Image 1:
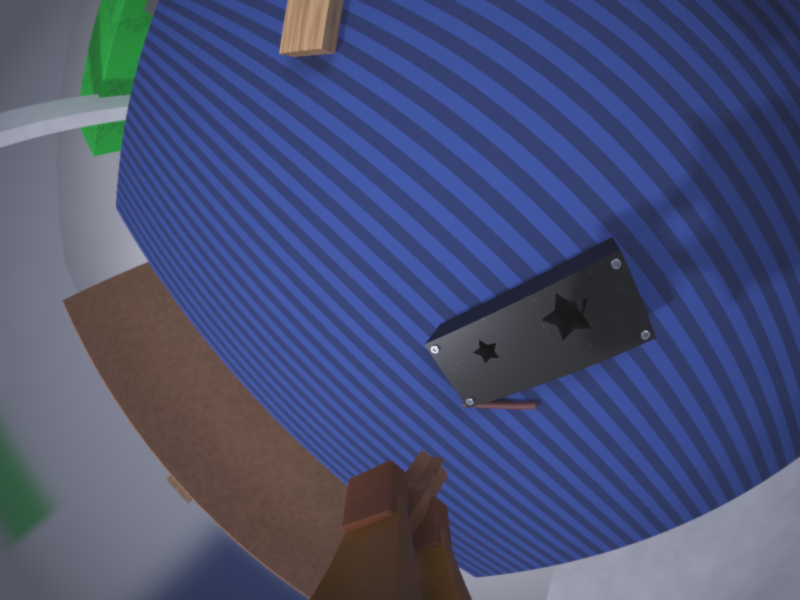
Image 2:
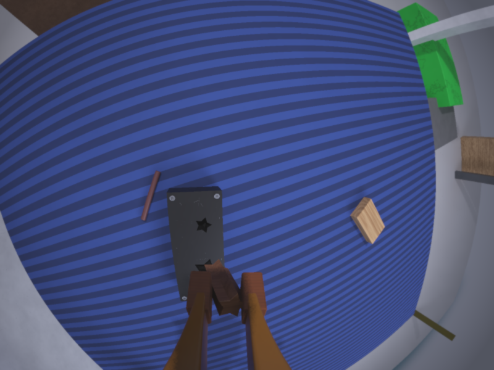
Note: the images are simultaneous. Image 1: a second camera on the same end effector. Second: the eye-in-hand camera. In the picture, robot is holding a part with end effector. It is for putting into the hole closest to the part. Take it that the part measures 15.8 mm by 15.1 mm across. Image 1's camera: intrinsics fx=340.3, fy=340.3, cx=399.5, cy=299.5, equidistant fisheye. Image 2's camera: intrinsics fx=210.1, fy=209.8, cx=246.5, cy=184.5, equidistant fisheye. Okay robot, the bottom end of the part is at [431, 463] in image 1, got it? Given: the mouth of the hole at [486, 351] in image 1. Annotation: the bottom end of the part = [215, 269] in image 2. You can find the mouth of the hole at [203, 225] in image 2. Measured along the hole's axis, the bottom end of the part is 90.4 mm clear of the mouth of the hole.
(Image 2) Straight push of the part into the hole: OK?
Not yet. Swing the part's back end 5° left, pivoting on its leading end. Shift the part 0.8 mm farther from the camera. Then push it straight in.
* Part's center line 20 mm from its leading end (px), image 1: [409, 498]
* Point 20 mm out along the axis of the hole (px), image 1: [478, 369]
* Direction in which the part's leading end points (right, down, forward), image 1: [0.48, -0.32, 0.82]
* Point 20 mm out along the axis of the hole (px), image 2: [204, 232]
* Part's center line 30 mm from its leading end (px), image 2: [228, 298]
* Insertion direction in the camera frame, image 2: [-0.27, -0.14, 0.95]
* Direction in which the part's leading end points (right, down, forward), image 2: [-0.35, -0.14, 0.93]
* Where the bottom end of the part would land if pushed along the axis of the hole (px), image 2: [203, 224]
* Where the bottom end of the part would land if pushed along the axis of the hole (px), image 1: [485, 351]
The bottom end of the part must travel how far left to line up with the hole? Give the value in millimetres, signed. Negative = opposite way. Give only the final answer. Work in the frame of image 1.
-0.7
